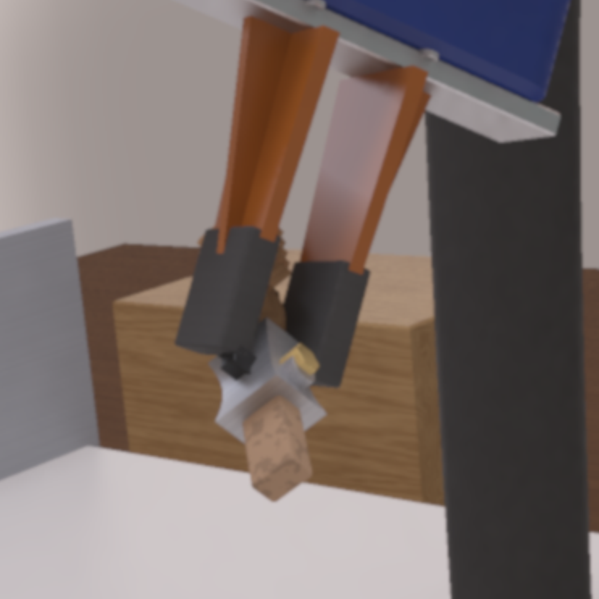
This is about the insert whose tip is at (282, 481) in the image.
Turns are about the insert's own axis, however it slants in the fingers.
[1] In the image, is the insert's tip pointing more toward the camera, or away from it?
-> Toward
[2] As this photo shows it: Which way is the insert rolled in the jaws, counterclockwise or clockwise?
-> Clockwise
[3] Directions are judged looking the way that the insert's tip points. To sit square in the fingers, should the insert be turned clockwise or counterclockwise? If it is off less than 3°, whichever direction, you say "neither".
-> Clockwise
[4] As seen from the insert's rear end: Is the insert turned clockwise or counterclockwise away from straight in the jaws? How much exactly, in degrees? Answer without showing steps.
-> 16° counterclockwise
